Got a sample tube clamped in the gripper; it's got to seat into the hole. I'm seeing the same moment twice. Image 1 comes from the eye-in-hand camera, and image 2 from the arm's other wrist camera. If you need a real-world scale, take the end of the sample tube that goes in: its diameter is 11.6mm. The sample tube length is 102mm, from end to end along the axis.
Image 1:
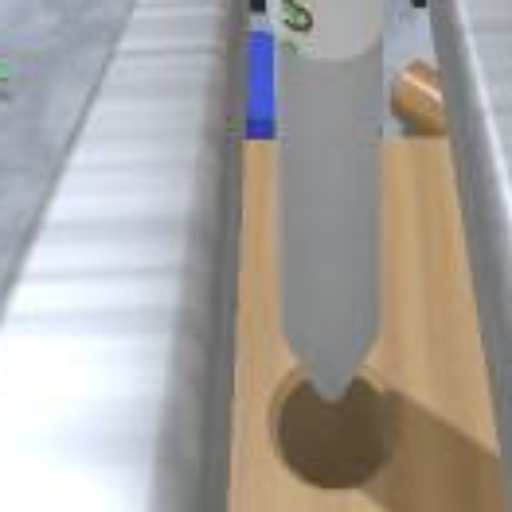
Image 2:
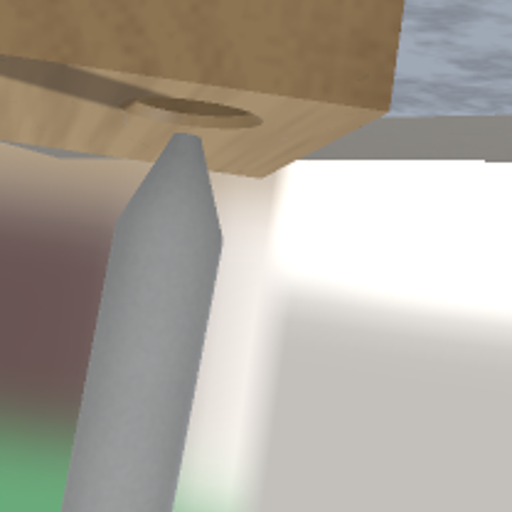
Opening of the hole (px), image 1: [334, 419]
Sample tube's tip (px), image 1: [330, 389]
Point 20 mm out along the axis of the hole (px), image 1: [325, 281]
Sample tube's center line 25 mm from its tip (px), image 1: [329, 215]
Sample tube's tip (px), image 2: [187, 135]
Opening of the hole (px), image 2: [190, 113]
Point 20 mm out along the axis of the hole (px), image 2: [163, 299]
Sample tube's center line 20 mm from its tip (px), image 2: [152, 318]
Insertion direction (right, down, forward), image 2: [0.15, -0.99, 0.03]
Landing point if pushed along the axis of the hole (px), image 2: [190, 116]
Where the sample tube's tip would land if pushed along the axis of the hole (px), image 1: [331, 403]
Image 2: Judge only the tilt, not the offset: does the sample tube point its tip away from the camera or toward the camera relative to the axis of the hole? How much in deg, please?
0 deg
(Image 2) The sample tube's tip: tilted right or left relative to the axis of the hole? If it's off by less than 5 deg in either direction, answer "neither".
neither
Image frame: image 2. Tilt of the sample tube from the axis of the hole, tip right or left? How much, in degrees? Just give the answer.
3 deg right
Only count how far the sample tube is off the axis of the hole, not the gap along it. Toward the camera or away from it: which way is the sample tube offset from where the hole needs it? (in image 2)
Away
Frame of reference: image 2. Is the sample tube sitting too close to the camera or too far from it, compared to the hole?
Too far
